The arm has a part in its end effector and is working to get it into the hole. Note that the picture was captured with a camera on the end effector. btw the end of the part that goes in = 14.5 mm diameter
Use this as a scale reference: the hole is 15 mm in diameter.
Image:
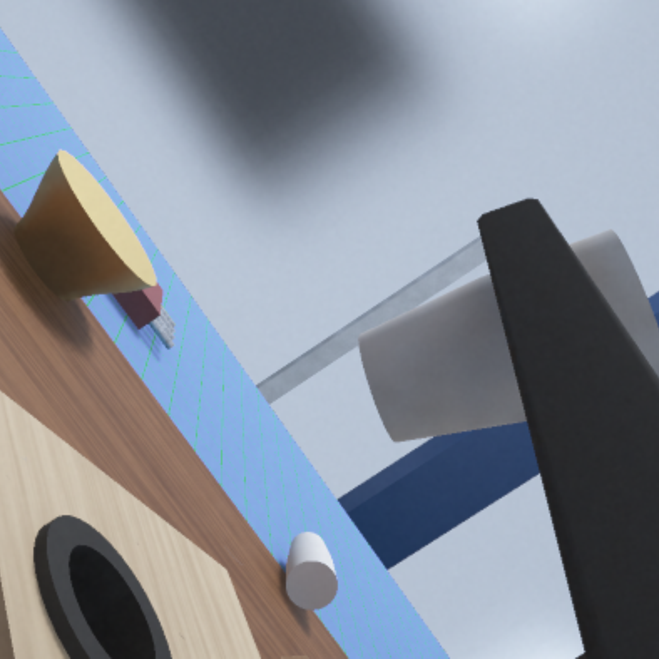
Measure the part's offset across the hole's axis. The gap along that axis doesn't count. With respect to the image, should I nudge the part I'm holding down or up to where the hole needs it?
down

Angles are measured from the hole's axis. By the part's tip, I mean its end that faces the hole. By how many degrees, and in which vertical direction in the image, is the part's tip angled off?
16° up

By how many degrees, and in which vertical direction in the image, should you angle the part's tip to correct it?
16° down

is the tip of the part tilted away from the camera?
yes

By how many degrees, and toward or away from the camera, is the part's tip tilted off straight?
6 degrees, away from the camera.
